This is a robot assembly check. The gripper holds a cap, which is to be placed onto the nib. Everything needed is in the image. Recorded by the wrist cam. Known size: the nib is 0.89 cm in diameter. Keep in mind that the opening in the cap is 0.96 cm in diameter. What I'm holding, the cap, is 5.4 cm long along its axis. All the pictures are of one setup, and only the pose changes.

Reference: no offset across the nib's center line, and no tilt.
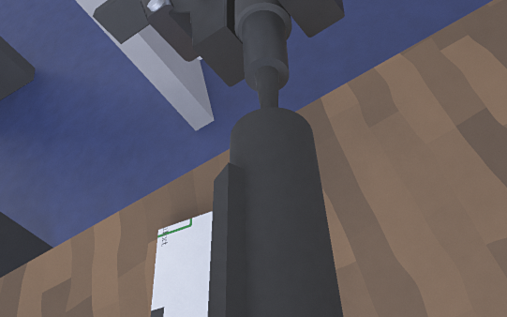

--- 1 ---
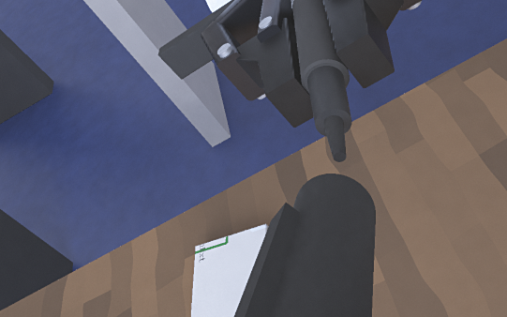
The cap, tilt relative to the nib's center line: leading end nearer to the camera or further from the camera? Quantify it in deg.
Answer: Further, 21°
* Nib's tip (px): [339, 157]
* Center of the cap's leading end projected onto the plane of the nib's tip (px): [321, 123]
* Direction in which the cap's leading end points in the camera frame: [0.25, -0.19, 0.95]

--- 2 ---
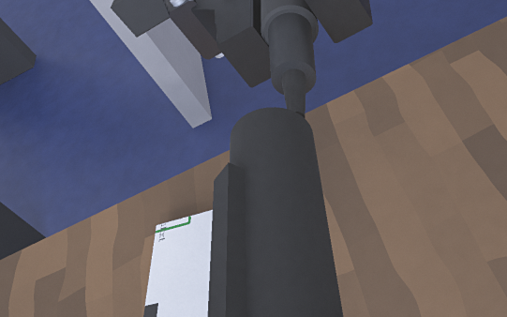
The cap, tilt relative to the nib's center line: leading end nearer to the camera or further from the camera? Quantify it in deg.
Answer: 0°
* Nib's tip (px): [296, 118]
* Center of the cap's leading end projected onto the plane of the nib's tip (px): [271, 117]
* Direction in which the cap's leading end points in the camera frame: [0.00, -0.53, 0.85]

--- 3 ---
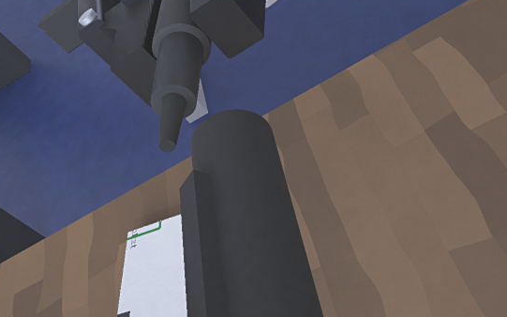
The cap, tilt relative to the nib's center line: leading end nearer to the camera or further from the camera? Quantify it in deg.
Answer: Further, 2°
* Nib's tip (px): [167, 146]
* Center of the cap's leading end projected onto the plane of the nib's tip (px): [232, 136]
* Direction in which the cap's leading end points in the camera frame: [-0.14, -0.52, 0.84]

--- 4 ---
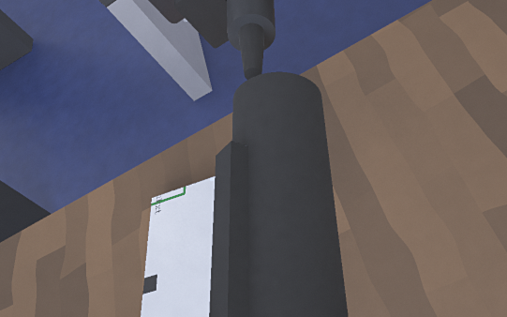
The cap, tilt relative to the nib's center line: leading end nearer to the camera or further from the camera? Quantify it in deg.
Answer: Nearer, 10°
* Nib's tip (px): [253, 74]
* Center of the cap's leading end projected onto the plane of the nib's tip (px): [275, 80]
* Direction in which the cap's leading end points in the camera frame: [0.01, -0.71, 0.70]
